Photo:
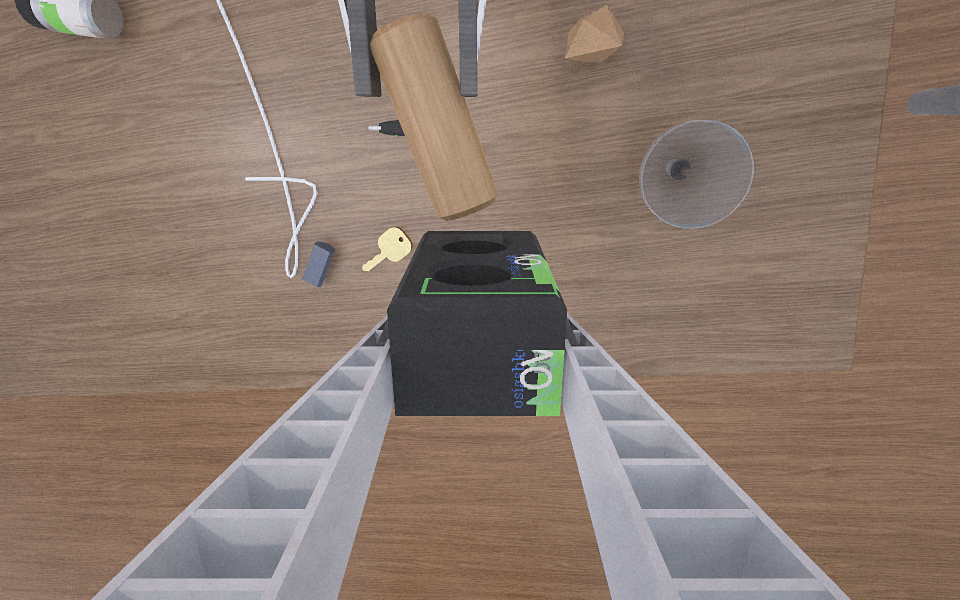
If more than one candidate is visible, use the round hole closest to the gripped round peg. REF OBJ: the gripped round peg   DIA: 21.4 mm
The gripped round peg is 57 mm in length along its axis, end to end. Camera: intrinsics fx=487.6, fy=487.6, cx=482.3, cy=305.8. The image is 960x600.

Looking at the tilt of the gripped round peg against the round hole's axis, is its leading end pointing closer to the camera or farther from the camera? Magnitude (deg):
2° closer
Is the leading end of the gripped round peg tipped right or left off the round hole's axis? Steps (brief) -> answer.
Leading end at (469, 210)
50 mm back along its center line: (410, 52)
If it were straight, that would be at (468, 39)
The difference has a component of 58.6 px left
At about 3.39 px/mm, that's 58.6 / 3.39 = 17.3 mm
Its back end leans asin(17.3 / 50) = 20° that way, so its leading end points right
Final answer: right
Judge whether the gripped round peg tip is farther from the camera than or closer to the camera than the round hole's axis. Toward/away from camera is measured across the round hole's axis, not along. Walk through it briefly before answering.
Leading end at (469, 210), round hole at (473, 243)
Gap along the axis ≈ 10.4 mm
Pushed straight in, it lands at (470, 241)
Its miss has a component of 2.5 px farther from the camera
Scale that way ≈ 0.75 px/mm
Offset = 2.5 / 0.75 = 3.3 mm
Final answer: farther
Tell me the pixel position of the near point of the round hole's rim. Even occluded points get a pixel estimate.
(474, 252)
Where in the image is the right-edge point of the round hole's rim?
(506, 243)
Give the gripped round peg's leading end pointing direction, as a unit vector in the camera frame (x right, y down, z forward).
[0.35, 0.88, 0.32]
